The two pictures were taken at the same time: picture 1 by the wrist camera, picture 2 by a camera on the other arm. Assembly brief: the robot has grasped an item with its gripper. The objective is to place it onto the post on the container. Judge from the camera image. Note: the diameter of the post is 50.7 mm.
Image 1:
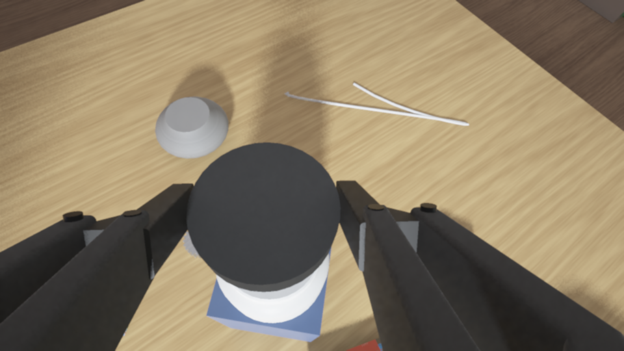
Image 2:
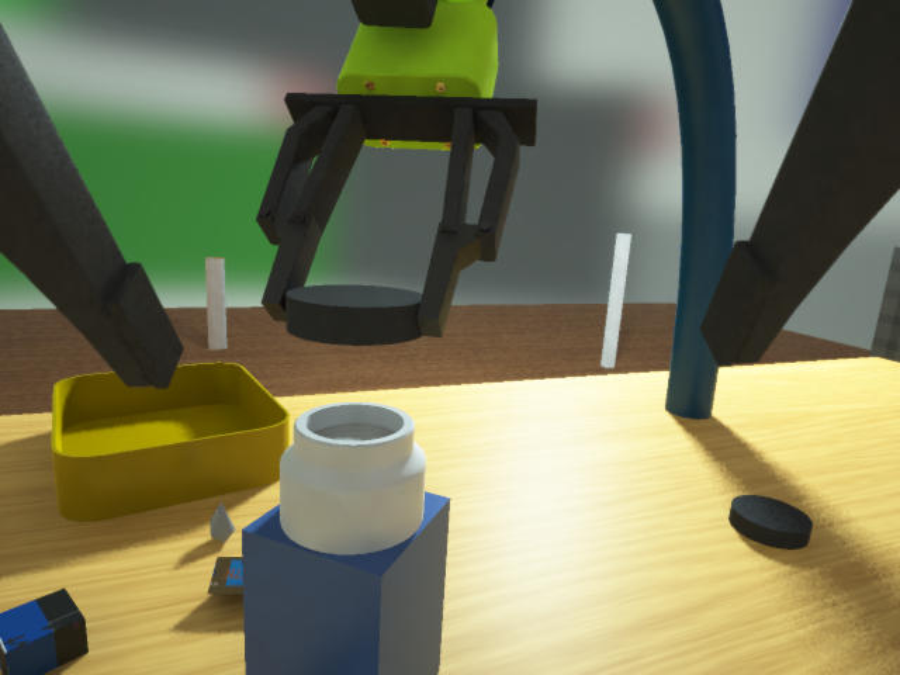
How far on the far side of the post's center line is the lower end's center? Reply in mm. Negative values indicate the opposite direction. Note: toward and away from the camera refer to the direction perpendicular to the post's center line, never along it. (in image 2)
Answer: 0
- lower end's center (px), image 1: (266, 220)
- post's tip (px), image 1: (271, 248)
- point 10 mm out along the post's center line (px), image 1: (270, 242)
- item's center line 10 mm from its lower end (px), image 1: (265, 210)
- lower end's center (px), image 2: (357, 329)
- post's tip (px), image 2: (355, 421)
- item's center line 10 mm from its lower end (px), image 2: (357, 305)
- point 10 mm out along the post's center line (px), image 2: (355, 398)
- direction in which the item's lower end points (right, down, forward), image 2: [-0.06, 0.97, 0.23]
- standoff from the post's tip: 40 mm
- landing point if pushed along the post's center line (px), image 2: (355, 421)
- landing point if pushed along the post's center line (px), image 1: (271, 247)

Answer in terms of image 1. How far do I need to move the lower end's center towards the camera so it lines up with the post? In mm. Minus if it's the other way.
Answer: 0
